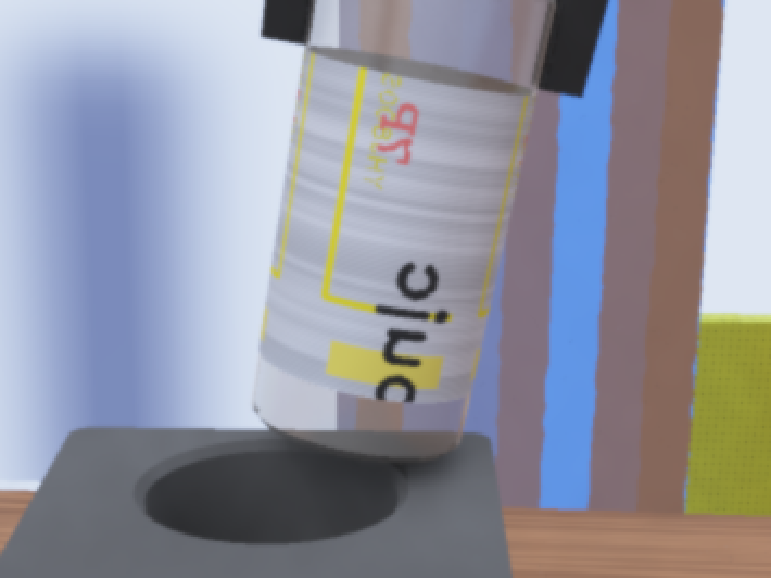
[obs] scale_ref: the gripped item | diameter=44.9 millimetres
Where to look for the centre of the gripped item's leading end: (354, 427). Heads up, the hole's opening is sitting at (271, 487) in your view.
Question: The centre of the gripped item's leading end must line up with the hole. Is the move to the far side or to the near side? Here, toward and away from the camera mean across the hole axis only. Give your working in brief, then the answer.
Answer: Leading end at (354, 427), hole at (271, 487)
Gap along the axis ≈ 6.1 mm
Pushed straight in, it lands at (354, 454)
Its miss has a component of 32.1 px to the far side
Scale that way ≈ 1.8 px/mm
Offset = 32.1 / 1.8 = 17.8 mm
=> near side
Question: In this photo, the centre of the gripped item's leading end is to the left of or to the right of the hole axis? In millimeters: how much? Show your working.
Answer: Leading end at (354, 427), hole at (271, 487)
Gap along the axis ≈ 6.1 mm
Pushed straight in, it lands at (354, 454)
Its miss has a component of 83.0 px right
Scale that way ≈ 4.83 px/mm
Offset = 83.0 / 4.83 = 17.2 mm
=> right, 17.2 mm
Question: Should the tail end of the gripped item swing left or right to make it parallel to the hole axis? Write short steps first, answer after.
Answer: Leading end at (354, 427)
50 mm back along its center line: (399, 185)
If it were straight, that would be at (355, 183)
The difference has a component of 44.3 px right
At about 5.12 px/mm, that's 44.3 / 5.12 = 8.7 mm
Its tail end leans asin(8.7 / 50) = 10° that way, so its leading end points left
=> left
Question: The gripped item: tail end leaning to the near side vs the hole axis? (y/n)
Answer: no
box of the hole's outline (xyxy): [143, 442, 397, 539]
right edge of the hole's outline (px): (398, 486)
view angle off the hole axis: 68 deg
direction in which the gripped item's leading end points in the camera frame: [-0.18, 0.88, 0.43]
